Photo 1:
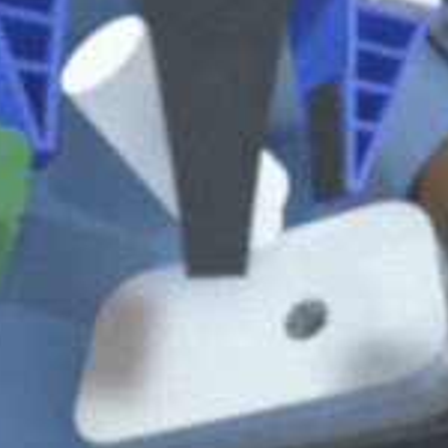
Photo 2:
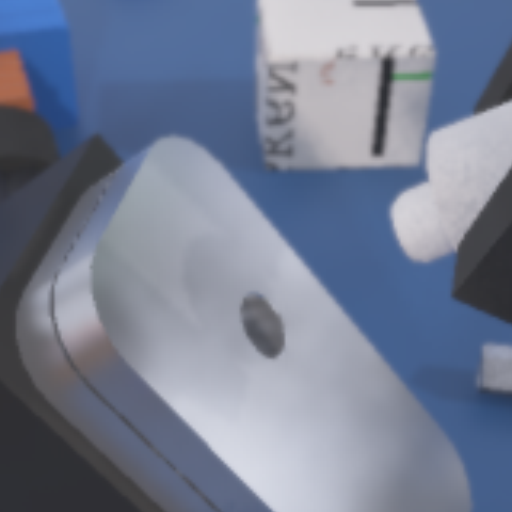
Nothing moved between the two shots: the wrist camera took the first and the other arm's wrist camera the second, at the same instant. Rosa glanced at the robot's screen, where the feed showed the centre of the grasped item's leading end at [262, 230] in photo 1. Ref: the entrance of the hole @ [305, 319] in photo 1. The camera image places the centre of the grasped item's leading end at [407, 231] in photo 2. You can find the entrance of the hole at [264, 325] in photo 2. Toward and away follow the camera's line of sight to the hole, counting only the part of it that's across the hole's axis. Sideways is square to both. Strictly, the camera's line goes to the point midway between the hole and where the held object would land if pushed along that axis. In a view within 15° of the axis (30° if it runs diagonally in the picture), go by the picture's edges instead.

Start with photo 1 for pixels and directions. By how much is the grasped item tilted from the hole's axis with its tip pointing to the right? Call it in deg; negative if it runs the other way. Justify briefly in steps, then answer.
Tip at [262, 230]
30 mm back along its center line: [113, 67]
If it were straight, that would be at [139, 48]
The difference has a component of 32.4 px to the left
At about 9.49 px/mm, that's 32.4 / 9.49 = 3.4 mm
Its rear end leans asin(3.4 / 30) = 7° that way, so its tip points to the right
So: 7

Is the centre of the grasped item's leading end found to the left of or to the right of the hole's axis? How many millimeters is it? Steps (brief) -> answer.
Tip at [262, 230], hole at [305, 319]
Gap along the axis ≈ 18.9 mm
Pushed straight in, it lands at [319, 314]
Its miss has a component of 14.1 px to the right
Scale that way ≈ 7.02 px/mm
Offset = 14.1 / 7.02 = 2.0 mm
So: 2.0 mm right
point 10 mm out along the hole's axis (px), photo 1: [275, 277]
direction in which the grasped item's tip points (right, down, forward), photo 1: [0.54, 0.61, 0.58]
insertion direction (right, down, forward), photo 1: [0.45, 0.67, 0.59]
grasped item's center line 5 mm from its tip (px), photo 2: [458, 209]
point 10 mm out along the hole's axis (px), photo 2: [342, 286]
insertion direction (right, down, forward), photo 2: [-0.72, 0.27, 0.63]
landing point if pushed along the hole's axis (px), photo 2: [250, 312]
